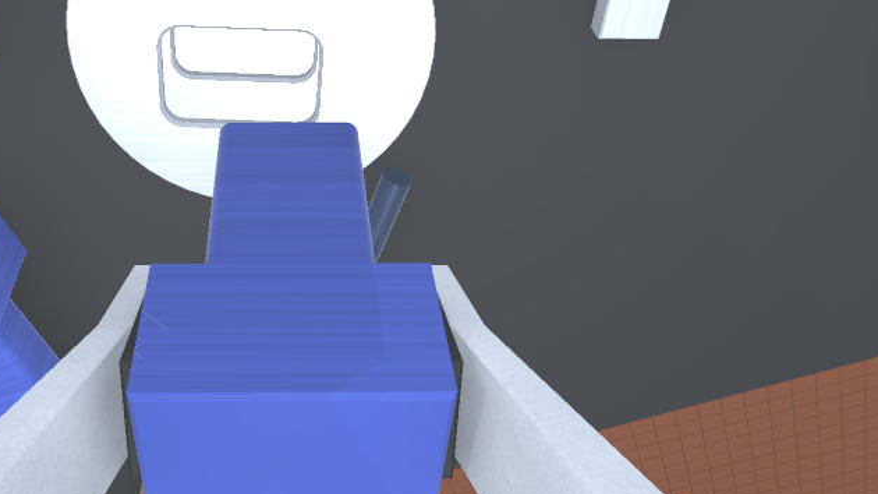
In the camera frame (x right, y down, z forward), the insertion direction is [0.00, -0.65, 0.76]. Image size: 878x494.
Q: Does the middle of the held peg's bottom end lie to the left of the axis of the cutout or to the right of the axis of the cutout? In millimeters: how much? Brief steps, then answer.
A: Leading end at (288, 158), cutout at (240, 80)
Gap along the axis ≈ 1.6 mm
Pushed straight in, it lands at (288, 155)
Its miss has a component of 51.7 px to the right
Scale that way ≈ 3.8 px/mm
Offset = 51.7 / 3.8 = 13.6 mm
=> 13.6 mm right
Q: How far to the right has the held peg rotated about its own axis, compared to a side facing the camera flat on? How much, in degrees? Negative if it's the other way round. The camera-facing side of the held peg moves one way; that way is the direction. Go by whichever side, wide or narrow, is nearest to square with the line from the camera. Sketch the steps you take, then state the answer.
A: Across its leading end, its midline runs from (224, 158) to (353, 158)
Square to the camera, that would run from (224, 159) to (353, 158)
So it's rolled about 0°
=> 0
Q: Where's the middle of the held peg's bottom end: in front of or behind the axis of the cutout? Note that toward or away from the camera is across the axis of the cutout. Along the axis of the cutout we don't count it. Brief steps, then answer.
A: Leading end at (288, 158), cutout at (240, 80)
Gap along the axis ≈ 1.6 mm
Pushed straight in, it lands at (288, 155)
Its miss has a component of 72.4 px away from the viewer
Scale that way ≈ 3.41 px/mm
Offset = 72.4 / 3.41 = 21.2 mm
=> Behind
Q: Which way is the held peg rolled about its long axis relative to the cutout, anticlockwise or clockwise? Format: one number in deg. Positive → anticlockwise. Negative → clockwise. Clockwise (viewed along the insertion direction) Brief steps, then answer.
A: Across its leading end, its midline runs from (224, 158) to (353, 158)
Matched to the cutout, that would run from (224, 156) to (353, 160)
So it's rolled about 2° anticlockwise
=> 2
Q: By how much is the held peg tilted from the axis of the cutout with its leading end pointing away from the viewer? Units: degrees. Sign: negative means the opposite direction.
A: 0
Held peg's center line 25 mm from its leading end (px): (289, 212)
